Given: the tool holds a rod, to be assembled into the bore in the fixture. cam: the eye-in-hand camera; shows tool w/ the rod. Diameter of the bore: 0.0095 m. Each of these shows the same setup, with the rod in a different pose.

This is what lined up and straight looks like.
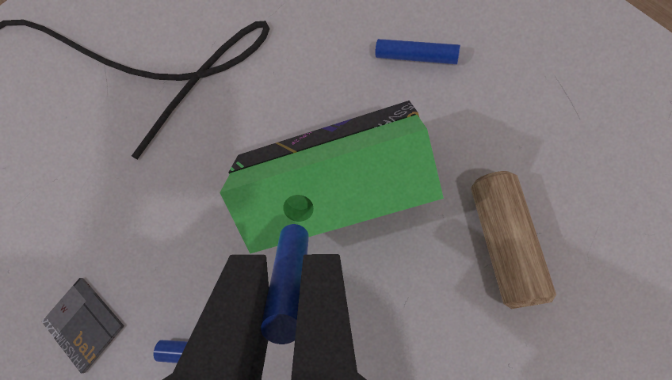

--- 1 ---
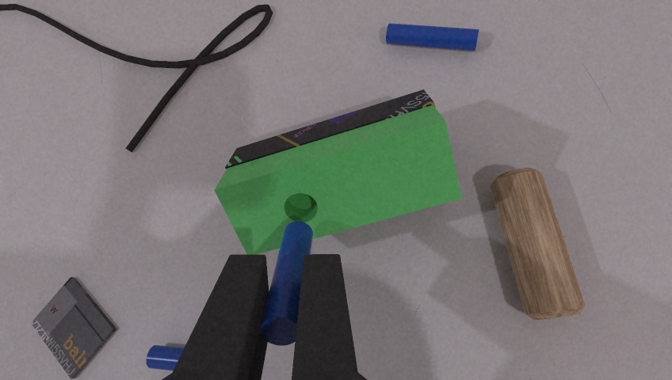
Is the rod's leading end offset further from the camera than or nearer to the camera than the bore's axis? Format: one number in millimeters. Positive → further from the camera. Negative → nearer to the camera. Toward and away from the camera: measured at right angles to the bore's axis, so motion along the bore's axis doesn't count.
+4.6
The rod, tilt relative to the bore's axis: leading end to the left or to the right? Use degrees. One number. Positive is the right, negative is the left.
+1

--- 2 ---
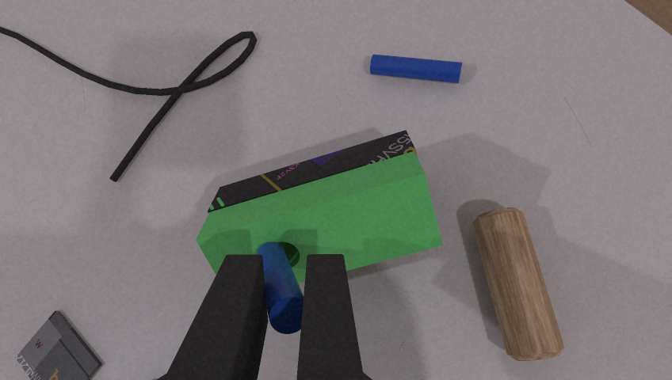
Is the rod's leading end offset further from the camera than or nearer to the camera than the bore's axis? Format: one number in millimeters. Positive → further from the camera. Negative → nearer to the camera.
-0.6
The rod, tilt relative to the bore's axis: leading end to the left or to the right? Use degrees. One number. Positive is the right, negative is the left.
-10

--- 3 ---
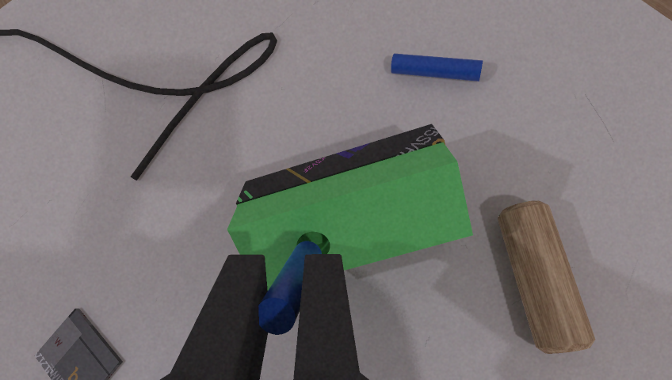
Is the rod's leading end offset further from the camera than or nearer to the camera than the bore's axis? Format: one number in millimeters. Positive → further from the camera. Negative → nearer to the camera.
+1.4
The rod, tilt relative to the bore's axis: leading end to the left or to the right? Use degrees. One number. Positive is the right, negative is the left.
+9

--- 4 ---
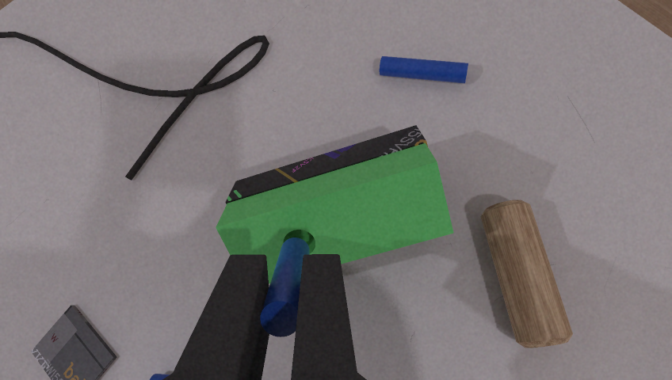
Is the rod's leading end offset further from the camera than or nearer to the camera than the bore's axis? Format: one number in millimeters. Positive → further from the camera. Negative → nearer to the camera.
-1.1
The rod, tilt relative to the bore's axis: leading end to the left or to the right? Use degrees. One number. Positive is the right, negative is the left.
+2

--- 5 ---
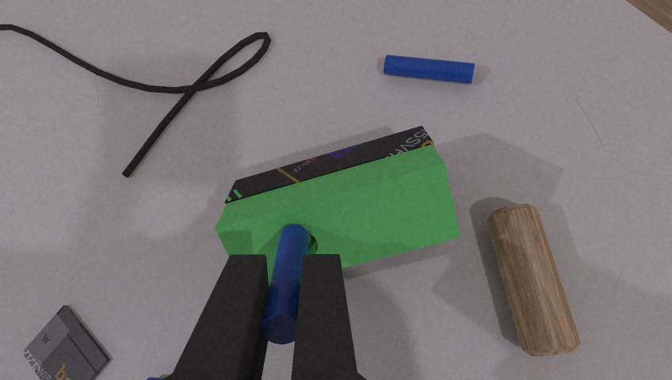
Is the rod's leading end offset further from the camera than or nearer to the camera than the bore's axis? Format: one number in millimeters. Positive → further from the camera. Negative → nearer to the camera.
-3.9
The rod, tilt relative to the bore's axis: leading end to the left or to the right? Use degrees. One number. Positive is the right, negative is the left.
0

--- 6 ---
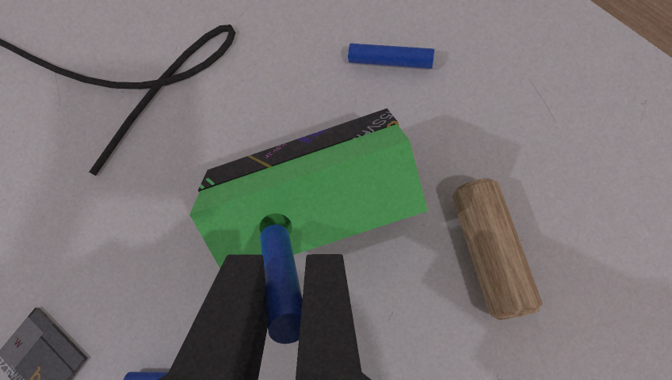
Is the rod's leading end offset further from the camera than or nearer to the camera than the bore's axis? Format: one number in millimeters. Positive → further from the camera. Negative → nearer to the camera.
-1.3
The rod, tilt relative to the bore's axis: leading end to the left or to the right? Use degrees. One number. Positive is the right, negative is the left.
-6

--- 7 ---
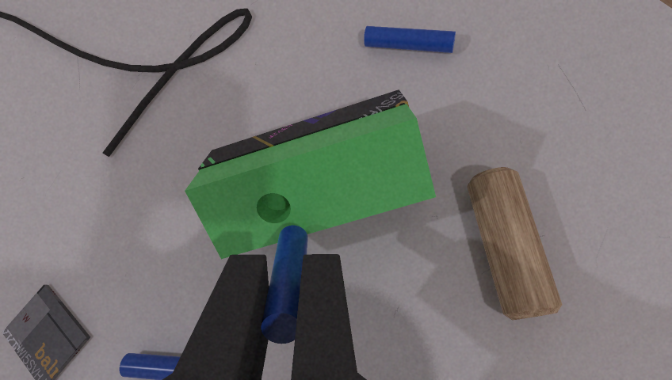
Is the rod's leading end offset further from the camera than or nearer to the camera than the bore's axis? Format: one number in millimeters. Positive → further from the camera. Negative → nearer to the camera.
+5.6
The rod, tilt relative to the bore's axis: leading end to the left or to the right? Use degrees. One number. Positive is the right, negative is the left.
0
